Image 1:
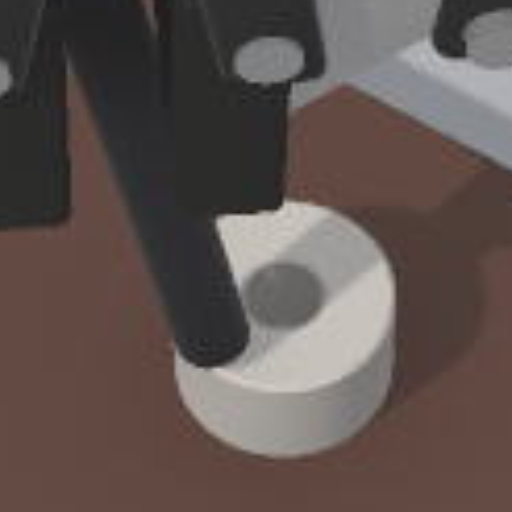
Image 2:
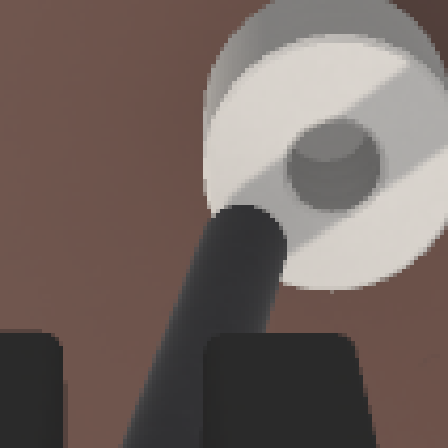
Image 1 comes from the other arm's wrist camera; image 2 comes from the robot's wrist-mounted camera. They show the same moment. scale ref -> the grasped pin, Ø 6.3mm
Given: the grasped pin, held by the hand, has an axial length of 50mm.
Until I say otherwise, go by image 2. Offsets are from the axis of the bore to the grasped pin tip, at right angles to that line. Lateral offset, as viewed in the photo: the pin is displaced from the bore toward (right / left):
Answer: Left
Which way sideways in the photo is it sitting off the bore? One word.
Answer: left
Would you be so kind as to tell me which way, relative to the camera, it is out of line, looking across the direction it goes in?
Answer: Away from the camera
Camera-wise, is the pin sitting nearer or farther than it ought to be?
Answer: farther
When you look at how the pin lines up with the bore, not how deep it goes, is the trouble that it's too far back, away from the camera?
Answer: Yes
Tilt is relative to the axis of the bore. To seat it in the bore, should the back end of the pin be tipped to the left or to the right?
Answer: right
